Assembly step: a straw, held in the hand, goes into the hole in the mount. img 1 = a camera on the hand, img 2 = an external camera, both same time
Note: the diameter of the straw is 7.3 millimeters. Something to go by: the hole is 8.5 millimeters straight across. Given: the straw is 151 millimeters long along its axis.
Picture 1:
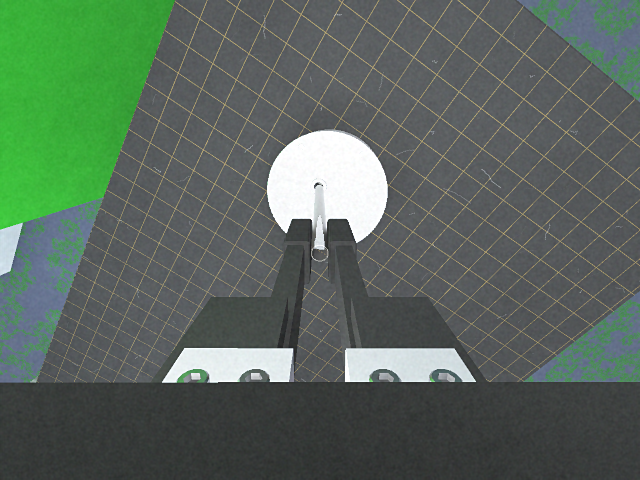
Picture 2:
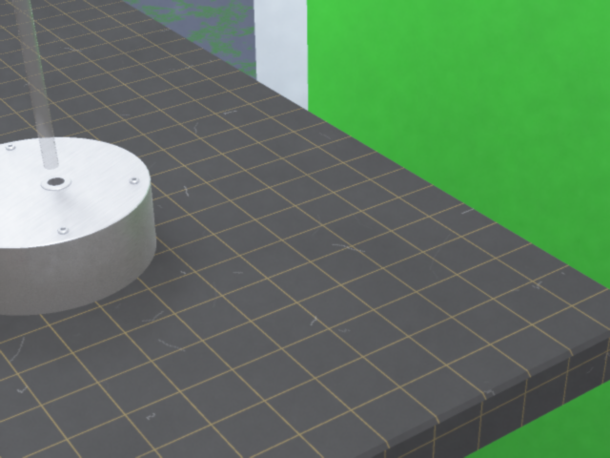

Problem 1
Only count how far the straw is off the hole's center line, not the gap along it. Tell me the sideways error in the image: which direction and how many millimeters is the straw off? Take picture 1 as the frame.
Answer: Right, 1.7 mm
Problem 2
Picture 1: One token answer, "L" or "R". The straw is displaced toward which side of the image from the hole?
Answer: R
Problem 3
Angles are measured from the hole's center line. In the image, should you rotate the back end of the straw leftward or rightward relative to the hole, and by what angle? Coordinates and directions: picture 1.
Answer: Leftward, 6°
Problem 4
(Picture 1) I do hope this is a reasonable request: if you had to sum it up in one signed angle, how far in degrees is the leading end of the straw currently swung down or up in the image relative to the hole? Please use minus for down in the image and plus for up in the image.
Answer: -2°
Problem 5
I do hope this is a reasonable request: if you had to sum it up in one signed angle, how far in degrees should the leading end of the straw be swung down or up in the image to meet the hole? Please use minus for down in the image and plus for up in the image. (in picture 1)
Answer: +2°
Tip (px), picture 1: (319, 189)
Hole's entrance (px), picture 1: (318, 186)
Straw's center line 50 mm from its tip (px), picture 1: (319, 201)
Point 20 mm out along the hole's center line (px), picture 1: (316, 191)
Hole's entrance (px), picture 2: (55, 181)
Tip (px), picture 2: (51, 165)
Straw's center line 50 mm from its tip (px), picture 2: (34, 72)
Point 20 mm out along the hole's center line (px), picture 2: (50, 144)
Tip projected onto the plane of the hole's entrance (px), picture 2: (54, 183)
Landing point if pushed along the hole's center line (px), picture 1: (320, 186)
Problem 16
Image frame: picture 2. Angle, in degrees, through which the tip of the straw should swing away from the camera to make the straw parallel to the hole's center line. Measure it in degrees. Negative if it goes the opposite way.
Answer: -6
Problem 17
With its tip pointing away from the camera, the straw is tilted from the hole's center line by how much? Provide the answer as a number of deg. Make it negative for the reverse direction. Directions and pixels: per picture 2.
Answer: +6
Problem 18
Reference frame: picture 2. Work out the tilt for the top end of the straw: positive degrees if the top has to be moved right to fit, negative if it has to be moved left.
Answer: +2°
